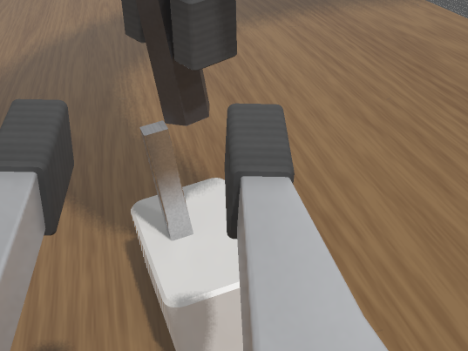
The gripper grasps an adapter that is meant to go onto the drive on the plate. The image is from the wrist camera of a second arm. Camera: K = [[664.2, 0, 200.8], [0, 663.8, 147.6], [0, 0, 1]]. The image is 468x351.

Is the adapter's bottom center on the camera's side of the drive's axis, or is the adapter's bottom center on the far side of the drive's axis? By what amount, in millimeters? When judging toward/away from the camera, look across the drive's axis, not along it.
Far side, 0.2 mm

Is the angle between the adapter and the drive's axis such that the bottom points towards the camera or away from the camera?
Away

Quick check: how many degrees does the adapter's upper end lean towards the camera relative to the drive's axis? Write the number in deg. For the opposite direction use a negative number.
3

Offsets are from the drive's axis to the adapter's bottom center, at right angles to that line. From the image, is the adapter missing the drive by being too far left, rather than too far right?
No
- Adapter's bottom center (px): (187, 114)
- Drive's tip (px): (153, 128)
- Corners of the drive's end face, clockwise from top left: (139, 127), (163, 120), (168, 128), (144, 135)
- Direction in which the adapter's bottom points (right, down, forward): [0.18, 0.86, 0.48]
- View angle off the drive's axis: 67°
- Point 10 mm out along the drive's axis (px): (144, 91)
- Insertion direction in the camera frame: [0.20, 0.88, 0.43]
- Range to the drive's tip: 16.9 cm
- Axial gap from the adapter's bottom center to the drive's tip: 1.3 mm
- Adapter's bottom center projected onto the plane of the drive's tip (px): (188, 119)
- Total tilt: 3°
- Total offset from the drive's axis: 9.2 mm
